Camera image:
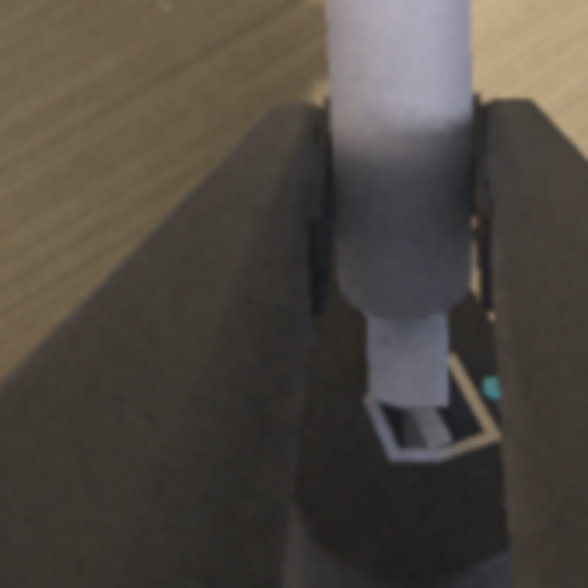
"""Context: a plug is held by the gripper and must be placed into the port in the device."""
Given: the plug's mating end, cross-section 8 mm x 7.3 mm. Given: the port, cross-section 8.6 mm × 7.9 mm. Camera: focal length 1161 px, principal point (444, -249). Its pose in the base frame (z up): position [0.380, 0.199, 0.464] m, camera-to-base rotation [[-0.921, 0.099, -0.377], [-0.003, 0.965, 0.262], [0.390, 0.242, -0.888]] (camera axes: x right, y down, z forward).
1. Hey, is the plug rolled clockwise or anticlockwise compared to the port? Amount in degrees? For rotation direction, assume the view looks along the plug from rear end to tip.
clockwise, 21.9°

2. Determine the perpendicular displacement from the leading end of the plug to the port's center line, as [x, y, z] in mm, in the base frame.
[-0.1, 0.0, 4.4]

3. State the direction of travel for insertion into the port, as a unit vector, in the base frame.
[0.00, 1.00, 0.00]

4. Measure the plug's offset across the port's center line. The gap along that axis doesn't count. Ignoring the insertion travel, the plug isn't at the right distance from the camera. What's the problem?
It's too far from the camera.

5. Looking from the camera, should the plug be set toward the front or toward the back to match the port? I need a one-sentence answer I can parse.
It should be set toward the front.

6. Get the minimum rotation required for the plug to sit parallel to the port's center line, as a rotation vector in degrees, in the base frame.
[0, 0, -1]

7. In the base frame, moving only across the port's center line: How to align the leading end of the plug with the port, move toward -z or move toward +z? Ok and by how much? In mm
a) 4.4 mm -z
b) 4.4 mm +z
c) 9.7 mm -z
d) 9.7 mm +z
b

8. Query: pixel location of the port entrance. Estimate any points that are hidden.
(427, 411)

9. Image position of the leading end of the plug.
(409, 375)

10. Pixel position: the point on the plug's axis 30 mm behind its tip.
(401, 96)

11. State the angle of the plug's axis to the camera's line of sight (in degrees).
46.7°

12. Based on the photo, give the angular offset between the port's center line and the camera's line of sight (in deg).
45.2°

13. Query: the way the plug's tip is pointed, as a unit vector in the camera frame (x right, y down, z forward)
[0.02, 0.97, 0.26]

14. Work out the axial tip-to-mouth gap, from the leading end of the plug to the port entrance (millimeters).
0.2 mm

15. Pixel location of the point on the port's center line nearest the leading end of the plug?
(427, 409)

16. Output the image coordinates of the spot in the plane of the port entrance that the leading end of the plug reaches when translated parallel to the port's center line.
(409, 377)
